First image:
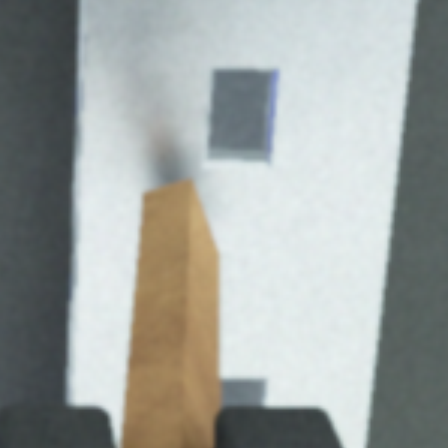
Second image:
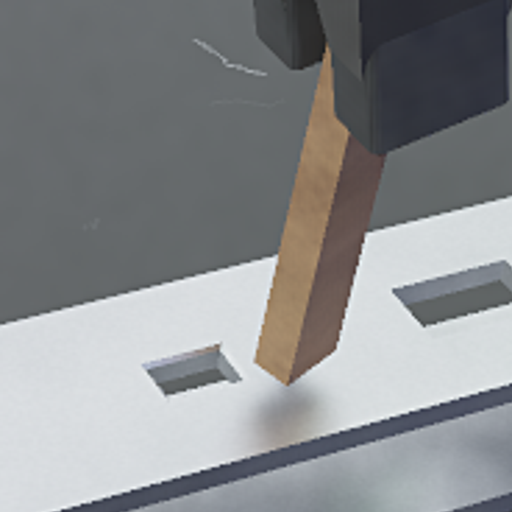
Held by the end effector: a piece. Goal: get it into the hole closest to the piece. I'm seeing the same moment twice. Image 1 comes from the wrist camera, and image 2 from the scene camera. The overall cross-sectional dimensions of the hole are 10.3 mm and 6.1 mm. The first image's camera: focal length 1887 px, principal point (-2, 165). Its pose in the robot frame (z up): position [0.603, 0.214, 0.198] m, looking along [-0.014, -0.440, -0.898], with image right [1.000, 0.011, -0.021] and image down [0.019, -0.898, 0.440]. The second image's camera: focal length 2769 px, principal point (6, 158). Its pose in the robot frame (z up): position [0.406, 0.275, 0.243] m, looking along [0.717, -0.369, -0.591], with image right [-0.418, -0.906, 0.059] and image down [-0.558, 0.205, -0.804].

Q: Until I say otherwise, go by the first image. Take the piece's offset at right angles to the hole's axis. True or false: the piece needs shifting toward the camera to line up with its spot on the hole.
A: True
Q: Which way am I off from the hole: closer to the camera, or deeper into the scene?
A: Deeper into the scene.
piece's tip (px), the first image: (182, 223)
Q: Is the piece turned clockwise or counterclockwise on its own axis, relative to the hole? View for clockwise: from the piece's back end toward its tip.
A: counterclockwise
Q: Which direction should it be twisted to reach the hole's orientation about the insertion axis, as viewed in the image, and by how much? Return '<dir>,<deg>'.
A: clockwise,21.7
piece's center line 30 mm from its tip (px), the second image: (340, 171)
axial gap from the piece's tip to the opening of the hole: 3.5 mm
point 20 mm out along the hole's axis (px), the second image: (212, 242)
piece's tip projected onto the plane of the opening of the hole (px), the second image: (291, 379)
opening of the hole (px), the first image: (240, 118)
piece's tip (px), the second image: (294, 357)
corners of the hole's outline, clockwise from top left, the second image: (146, 365), (220, 346), (244, 377), (169, 397)
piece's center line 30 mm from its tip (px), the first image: (174, 384)
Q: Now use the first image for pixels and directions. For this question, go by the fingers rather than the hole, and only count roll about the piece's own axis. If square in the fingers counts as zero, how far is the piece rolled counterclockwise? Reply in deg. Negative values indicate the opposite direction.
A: 21.8
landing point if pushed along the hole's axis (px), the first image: (179, 207)
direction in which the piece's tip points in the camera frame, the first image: [0.11, -0.45, 0.89]
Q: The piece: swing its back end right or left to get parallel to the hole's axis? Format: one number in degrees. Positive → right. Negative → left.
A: 5.1
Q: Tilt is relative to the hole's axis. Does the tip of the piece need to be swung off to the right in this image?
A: No.
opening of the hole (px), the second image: (195, 371)
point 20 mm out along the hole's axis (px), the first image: (260, 208)
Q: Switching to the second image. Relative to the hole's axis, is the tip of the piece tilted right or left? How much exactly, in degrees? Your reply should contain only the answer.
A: left, 3.4 degrees
